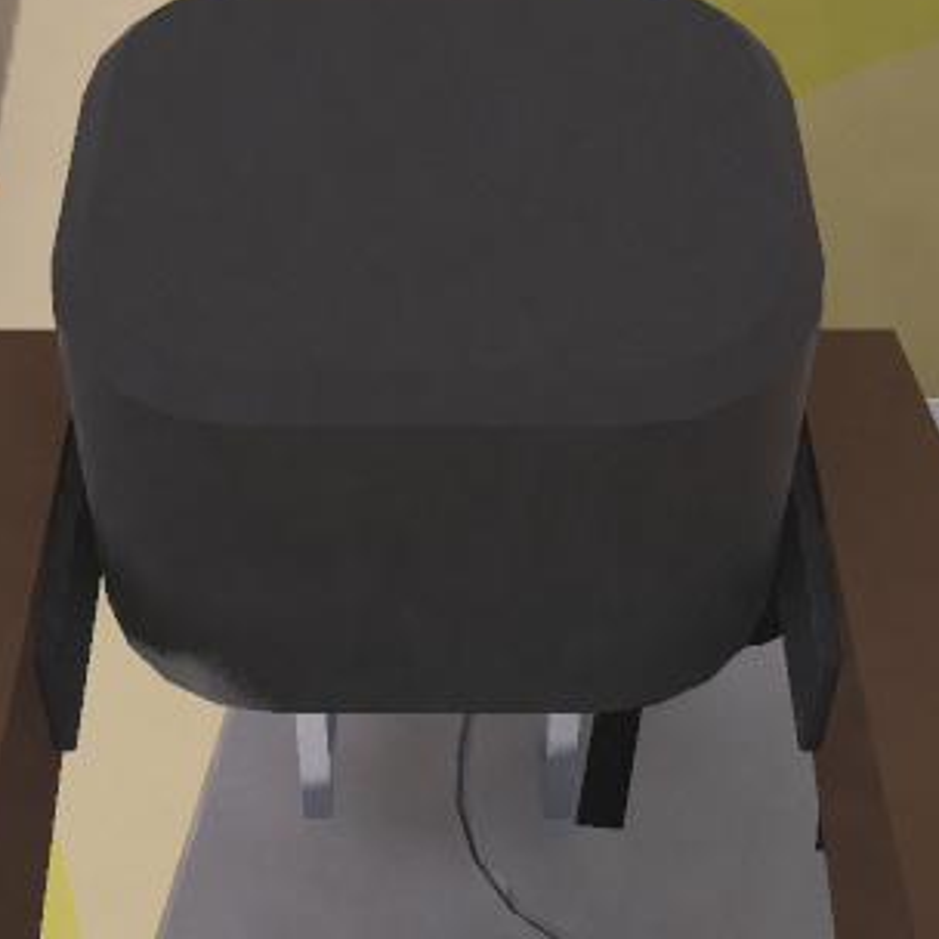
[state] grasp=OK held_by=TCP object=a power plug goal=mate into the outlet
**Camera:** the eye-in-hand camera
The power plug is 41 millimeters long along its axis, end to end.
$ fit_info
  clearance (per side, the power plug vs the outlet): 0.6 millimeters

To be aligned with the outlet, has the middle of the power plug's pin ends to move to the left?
No

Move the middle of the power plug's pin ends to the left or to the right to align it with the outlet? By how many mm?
16.1 mm right

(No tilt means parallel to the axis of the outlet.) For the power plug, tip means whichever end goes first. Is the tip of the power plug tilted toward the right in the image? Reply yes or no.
no

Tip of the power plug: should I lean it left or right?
Right.

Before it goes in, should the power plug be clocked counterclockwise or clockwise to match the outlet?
clockwise

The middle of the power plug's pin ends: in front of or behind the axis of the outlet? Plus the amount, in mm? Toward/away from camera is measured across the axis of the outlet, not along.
4.1 mm behind

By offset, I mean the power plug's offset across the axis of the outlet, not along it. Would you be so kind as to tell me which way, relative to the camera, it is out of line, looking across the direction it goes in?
Away from the camera
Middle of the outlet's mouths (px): (736, 692)
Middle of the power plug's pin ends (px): (437, 687)
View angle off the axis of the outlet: 31 deg
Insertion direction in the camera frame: [0.19, 0.70, 0.69]
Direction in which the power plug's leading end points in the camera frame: [0.00, 0.73, 0.69]
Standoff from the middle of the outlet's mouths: 1.4 mm
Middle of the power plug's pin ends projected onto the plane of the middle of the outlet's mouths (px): (442, 700)
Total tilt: 11 deg
